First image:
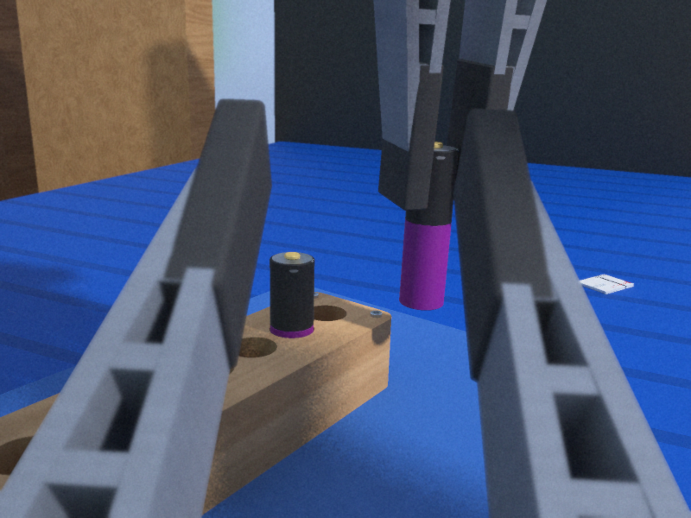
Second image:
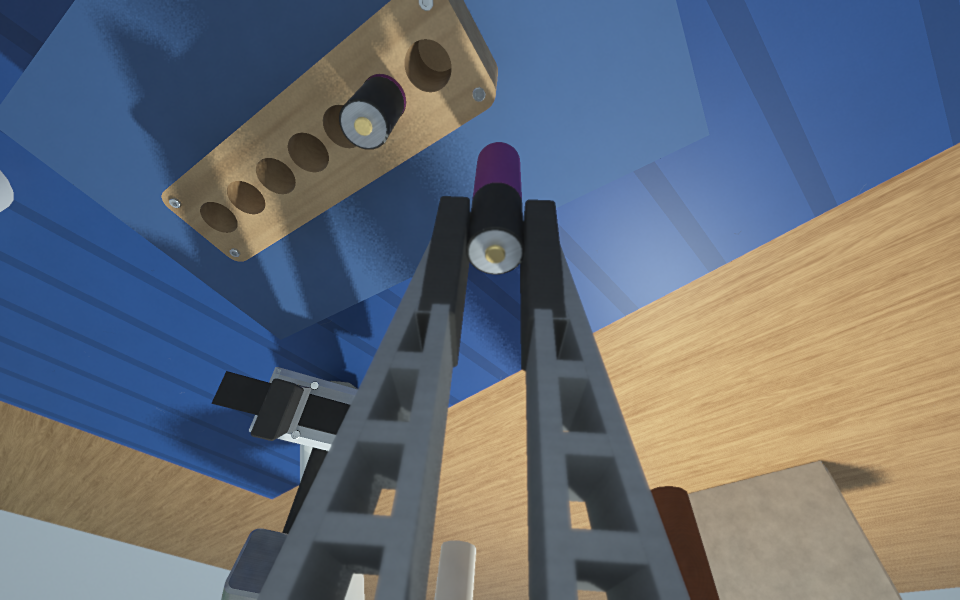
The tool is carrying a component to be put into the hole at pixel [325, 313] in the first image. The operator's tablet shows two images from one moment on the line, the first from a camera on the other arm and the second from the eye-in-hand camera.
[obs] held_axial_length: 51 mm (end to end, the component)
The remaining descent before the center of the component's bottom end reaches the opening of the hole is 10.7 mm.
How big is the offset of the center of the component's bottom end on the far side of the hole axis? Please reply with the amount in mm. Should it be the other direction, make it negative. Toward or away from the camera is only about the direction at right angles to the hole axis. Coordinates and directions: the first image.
-13.5

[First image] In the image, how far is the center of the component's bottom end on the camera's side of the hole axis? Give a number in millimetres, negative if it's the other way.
+13.5

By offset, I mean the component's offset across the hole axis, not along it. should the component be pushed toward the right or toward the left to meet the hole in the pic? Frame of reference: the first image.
toward the left

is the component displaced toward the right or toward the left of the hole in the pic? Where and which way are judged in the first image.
toward the right
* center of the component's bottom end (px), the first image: (421, 302)
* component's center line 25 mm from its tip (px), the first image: (427, 228)
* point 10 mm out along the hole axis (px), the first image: (326, 286)
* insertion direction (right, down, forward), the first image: [-0.03, 0.95, 0.31]
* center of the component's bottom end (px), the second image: (498, 162)
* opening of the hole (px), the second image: (428, 66)
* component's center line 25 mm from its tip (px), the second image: (497, 200)
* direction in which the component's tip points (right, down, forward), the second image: [0.05, -0.68, 0.73]
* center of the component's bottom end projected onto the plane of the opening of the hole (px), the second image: (499, 149)
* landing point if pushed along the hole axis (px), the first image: (419, 333)
